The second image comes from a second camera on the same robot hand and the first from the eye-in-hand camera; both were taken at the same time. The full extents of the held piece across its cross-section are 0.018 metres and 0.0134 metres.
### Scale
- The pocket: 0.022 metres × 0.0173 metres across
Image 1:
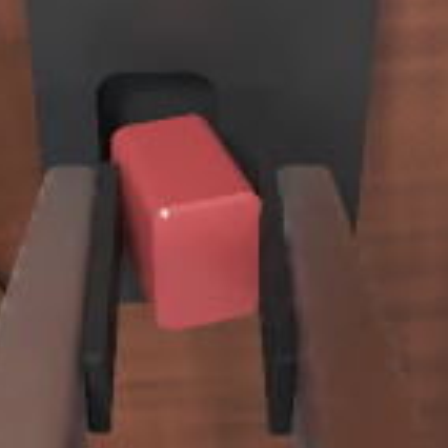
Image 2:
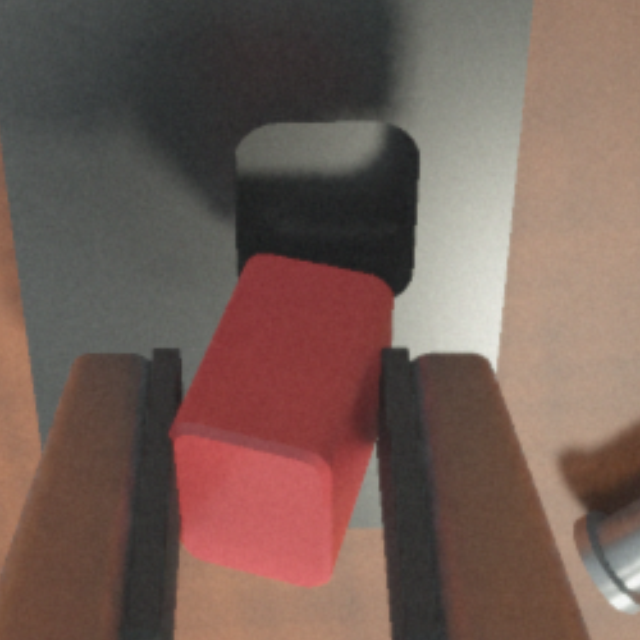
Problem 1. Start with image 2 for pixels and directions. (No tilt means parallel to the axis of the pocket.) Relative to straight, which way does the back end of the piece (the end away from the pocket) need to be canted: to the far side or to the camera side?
Camera side
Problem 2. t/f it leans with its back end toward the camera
false
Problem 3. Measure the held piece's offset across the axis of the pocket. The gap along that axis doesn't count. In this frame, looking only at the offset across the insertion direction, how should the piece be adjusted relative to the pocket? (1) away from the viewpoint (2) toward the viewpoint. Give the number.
2
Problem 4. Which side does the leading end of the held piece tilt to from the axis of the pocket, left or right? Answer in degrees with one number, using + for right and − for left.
18
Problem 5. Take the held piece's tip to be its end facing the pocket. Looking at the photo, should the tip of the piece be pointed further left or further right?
It should be pointed further left.
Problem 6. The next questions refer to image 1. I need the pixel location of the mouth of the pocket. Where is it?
(157, 135)
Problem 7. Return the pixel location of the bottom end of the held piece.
(160, 176)
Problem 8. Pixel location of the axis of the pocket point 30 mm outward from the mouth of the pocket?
(150, 277)
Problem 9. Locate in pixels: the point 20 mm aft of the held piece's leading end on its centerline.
(207, 261)
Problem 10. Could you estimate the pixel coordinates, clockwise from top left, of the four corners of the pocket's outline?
(94, 71), (217, 71), (215, 194), (101, 193)
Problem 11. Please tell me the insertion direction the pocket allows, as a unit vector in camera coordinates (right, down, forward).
[0.05, -0.53, 0.84]
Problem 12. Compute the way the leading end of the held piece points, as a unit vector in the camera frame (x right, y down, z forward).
[-0.26, -0.42, 0.87]
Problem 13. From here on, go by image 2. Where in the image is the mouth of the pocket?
(325, 218)
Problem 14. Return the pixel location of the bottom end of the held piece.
(320, 330)
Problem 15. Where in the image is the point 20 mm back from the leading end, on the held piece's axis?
(253, 503)
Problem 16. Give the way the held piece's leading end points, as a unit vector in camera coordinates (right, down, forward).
[0.33, -0.65, 0.68]
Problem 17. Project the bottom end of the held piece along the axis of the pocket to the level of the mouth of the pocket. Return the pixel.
(316, 240)
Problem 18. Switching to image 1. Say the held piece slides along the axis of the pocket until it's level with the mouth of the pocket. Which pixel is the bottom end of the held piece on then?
(162, 120)
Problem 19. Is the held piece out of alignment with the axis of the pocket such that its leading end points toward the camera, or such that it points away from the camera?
Away
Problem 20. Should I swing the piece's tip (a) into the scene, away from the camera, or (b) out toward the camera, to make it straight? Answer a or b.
b
